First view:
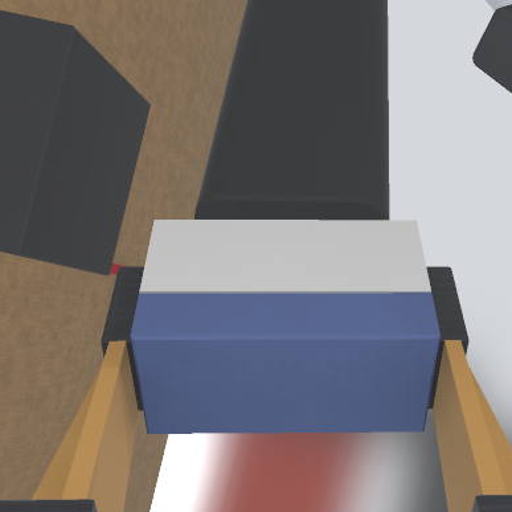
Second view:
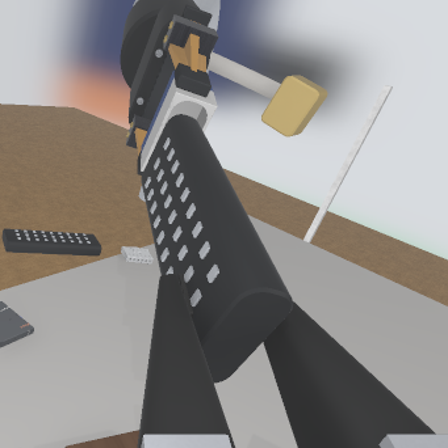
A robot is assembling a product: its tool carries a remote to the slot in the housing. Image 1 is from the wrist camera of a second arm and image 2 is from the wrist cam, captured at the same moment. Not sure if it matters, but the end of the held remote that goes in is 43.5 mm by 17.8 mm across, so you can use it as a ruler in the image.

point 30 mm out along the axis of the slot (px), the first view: (286, 185)
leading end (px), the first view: (291, 229)
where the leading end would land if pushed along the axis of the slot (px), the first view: (292, 291)
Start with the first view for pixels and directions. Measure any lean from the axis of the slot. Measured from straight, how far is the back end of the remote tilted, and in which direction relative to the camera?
5°, toward the camera
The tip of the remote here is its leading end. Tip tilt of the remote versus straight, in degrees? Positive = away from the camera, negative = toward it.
+5°
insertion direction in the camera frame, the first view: [0.03, 0.66, -0.75]
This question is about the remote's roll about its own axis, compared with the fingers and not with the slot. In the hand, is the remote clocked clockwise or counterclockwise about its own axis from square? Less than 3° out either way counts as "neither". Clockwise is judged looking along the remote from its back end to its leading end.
clockwise
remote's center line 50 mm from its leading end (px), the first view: (306, 106)
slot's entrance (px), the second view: (176, 141)
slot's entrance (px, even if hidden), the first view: (286, 267)
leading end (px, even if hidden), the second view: (168, 154)
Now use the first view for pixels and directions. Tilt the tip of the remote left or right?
Right
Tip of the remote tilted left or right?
Left
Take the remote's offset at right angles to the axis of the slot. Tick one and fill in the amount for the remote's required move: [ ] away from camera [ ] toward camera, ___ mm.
Toward camera, 6.1 mm
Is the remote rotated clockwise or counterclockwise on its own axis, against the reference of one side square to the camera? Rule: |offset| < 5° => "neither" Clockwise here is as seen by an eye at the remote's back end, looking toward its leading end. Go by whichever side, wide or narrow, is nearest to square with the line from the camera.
clockwise
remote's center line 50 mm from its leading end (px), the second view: (186, 204)
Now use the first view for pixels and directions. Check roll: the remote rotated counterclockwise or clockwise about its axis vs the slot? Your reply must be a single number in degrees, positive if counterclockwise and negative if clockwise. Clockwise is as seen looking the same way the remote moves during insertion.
-3
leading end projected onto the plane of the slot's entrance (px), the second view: (167, 135)
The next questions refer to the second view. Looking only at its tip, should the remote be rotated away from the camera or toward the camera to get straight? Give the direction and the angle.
Toward the camera, 2°
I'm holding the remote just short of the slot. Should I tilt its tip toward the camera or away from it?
Toward the camera.
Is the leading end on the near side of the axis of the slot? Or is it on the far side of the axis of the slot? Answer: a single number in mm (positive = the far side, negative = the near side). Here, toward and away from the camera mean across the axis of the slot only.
-4.0
